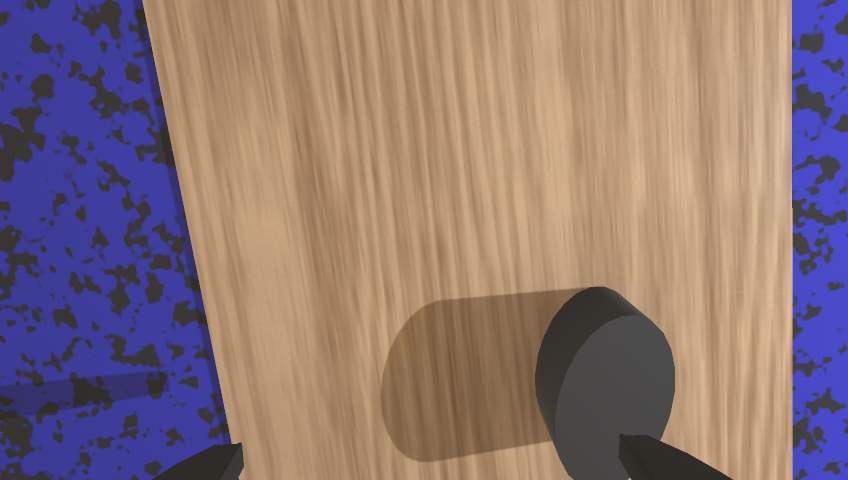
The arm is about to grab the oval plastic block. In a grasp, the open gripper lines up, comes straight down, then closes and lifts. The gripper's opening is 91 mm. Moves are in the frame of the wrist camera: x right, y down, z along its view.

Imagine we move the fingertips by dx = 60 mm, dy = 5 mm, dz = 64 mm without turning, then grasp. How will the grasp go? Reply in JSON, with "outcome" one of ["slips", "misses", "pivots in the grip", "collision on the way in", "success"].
{"outcome": "success"}

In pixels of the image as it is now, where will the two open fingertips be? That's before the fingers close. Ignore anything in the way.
(469, 402) and (727, 396)

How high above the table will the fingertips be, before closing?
13 mm
